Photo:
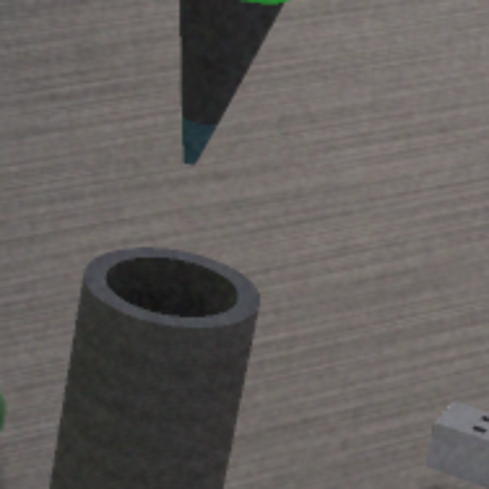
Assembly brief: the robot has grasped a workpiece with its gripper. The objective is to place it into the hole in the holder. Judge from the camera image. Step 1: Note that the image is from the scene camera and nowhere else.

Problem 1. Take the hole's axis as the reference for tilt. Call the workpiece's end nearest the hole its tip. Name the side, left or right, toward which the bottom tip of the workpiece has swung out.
left

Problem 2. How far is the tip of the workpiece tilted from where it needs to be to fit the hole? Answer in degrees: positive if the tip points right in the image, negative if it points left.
-4°

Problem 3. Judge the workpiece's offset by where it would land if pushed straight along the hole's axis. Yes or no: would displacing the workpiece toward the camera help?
Yes
